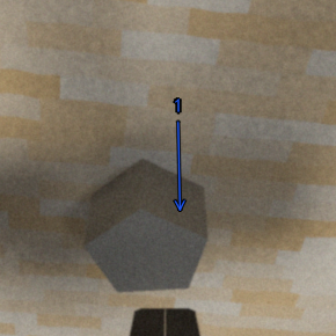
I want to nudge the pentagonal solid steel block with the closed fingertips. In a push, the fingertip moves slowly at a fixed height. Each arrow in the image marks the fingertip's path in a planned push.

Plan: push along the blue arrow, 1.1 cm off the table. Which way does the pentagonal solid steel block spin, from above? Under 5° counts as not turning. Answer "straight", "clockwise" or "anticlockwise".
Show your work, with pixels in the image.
The push goes from (178, 121) to (180, 209).
In the image, it goes mostly down.
The center of mass is at (148, 229). Projected to the push's height, it's at (148, 223).
The push's line passes right of the center of mass.
Pushing down, right of the center of mass, turns it clockwise.
Answer: clockwise
